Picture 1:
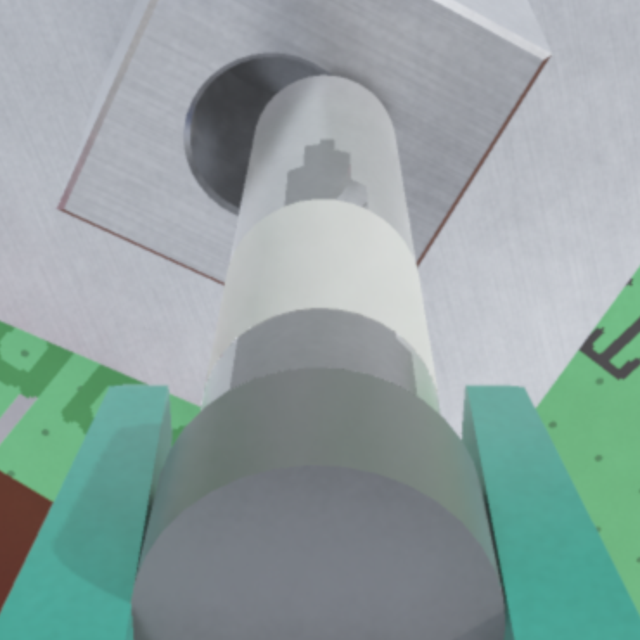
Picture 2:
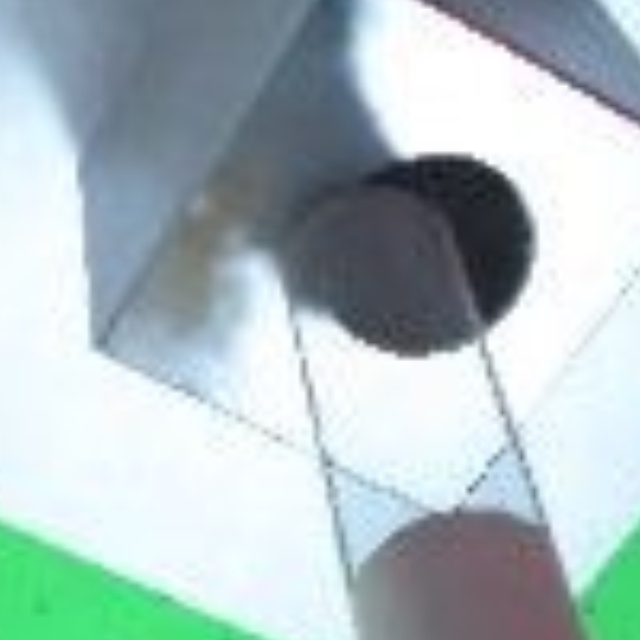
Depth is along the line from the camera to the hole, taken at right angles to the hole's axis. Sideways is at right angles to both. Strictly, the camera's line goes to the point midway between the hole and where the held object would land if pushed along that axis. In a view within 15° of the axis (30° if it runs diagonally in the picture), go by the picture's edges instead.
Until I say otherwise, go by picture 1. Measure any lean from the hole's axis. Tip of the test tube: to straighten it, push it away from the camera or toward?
Toward
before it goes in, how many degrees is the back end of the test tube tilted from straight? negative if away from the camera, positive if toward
+7.0°
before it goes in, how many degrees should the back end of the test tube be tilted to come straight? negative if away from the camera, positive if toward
-7.0°
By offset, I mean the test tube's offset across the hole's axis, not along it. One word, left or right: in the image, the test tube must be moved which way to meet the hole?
left
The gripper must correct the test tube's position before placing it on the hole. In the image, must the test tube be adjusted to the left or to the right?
To the left
